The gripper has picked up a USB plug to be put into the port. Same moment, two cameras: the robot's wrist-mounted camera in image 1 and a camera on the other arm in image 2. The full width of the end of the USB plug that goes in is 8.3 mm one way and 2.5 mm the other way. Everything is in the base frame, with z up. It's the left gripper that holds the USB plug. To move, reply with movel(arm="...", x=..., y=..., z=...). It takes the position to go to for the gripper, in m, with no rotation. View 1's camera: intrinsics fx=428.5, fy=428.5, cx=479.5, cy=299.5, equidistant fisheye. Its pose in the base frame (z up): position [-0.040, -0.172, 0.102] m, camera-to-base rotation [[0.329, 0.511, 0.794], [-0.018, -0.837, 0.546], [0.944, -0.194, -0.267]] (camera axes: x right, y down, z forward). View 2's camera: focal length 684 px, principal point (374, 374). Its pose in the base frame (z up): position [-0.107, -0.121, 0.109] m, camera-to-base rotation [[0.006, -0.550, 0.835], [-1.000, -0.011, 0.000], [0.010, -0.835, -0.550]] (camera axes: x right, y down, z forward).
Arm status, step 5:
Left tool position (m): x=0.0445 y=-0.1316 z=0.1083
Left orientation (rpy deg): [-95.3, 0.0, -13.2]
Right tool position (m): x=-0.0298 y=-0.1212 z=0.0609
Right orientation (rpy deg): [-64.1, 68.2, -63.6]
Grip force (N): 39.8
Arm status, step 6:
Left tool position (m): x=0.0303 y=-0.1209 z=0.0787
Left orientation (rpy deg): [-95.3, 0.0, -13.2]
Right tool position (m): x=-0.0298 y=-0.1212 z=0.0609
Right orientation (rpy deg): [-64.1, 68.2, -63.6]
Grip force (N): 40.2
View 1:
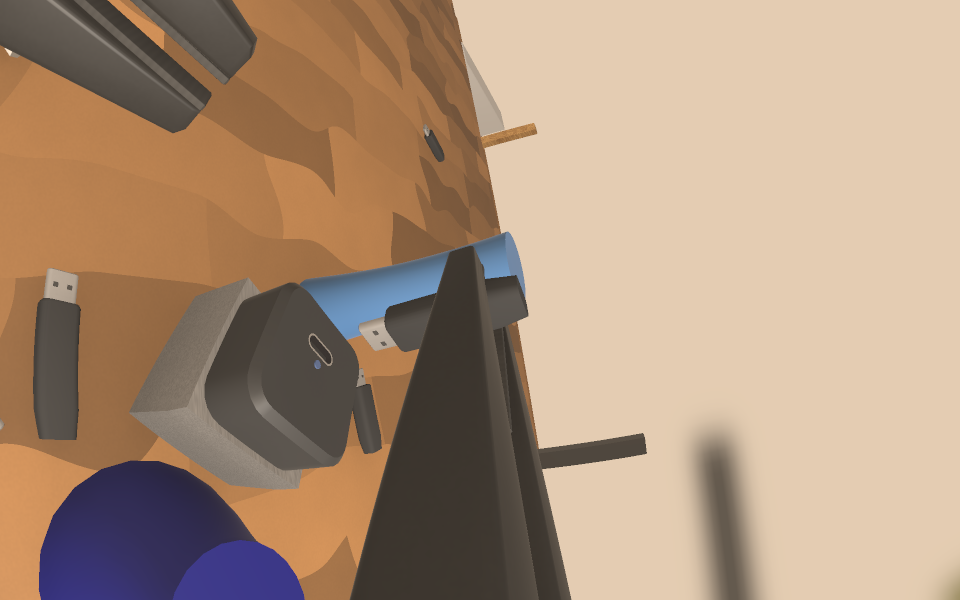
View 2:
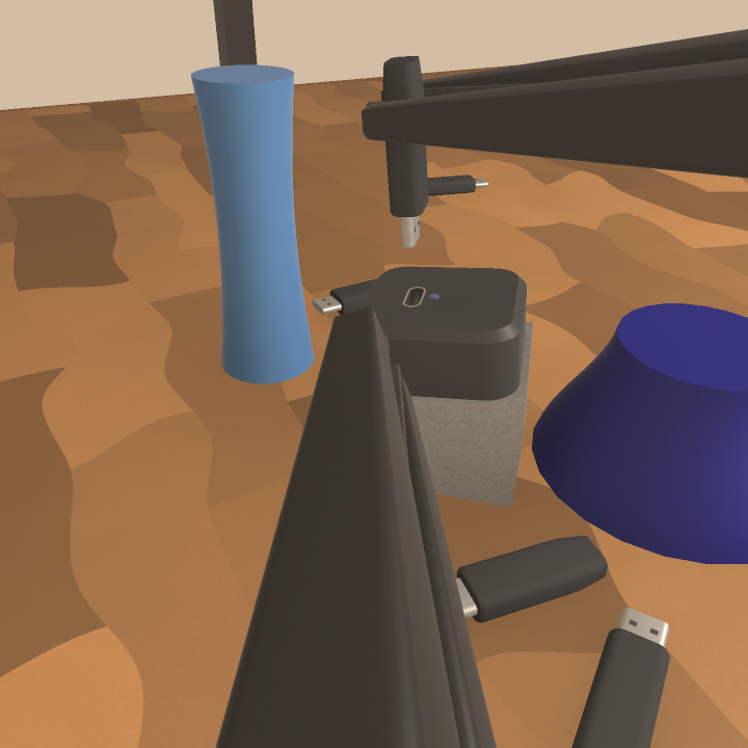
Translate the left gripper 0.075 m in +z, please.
movel(arm="left", x=0.0303, y=-0.1209, z=0.1537)
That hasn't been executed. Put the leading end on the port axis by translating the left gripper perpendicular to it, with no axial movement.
movel(arm="left", x=0.0303, y=-0.1209, z=0.0787)
